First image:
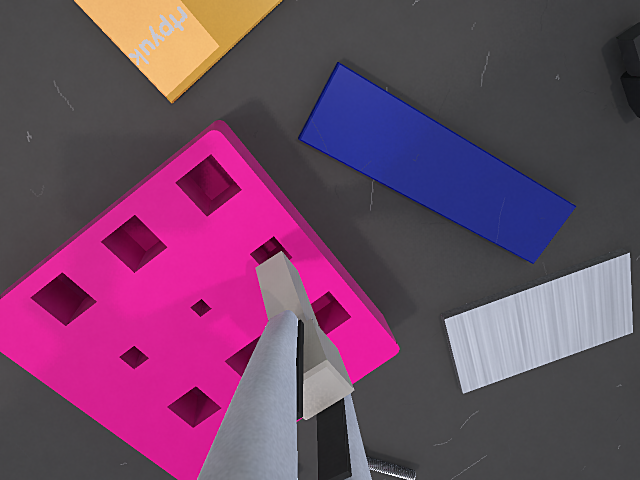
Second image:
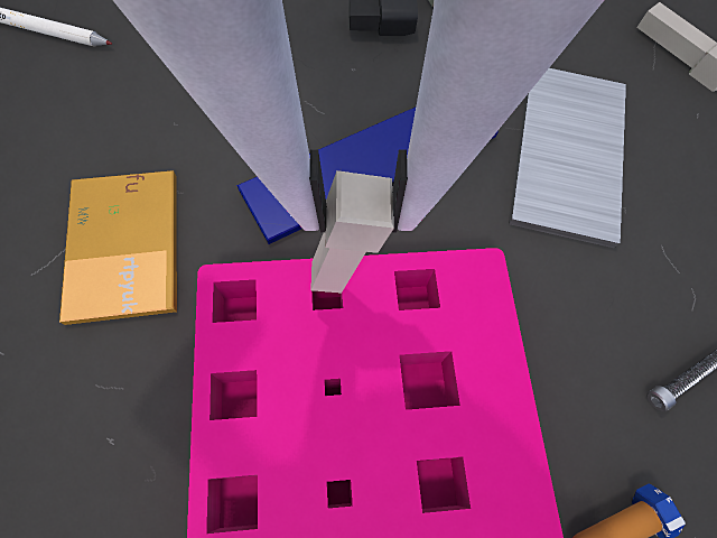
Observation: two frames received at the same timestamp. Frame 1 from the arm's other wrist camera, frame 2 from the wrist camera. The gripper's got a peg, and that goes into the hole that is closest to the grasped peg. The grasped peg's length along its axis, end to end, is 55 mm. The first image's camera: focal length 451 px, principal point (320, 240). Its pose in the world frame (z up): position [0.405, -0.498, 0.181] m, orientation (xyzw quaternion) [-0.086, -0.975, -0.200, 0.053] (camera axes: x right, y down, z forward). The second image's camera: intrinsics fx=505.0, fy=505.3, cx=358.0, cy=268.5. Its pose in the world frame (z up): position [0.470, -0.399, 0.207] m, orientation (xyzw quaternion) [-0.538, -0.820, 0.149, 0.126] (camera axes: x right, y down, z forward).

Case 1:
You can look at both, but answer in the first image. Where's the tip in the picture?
(276, 269)
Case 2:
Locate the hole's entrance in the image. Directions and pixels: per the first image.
(271, 255)
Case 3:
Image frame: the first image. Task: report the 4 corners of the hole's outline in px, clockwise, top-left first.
(249, 254), (273, 236), (292, 257), (268, 275)
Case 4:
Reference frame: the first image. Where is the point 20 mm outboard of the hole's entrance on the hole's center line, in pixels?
(273, 280)
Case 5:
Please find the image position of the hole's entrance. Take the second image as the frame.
(327, 294)
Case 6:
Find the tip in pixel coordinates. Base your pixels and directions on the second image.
(326, 277)
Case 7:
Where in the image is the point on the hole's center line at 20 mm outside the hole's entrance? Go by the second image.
(326, 275)
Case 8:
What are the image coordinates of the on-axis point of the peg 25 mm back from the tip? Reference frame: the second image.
(341, 247)
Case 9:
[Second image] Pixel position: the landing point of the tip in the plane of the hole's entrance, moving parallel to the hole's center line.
(327, 290)
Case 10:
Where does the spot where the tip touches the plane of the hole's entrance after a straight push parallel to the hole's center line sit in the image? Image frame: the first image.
(275, 253)
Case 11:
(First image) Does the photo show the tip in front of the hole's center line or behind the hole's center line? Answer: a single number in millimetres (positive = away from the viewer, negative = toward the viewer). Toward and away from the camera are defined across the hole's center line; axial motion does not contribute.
-0.9
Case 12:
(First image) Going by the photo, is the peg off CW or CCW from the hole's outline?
It's off 5° CW.
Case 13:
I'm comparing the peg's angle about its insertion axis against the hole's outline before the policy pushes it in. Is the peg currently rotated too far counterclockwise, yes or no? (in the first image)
No.
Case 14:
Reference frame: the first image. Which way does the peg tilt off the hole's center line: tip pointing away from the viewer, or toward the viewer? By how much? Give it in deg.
9° toward
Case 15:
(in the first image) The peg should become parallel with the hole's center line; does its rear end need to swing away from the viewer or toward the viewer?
Toward
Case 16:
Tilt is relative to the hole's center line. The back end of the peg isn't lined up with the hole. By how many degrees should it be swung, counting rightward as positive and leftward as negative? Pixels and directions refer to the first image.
-7°
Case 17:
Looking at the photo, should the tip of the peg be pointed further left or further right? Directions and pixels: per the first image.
It should be pointed further right.
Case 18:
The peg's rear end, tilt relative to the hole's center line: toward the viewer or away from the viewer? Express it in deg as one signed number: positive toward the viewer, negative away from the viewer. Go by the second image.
-1
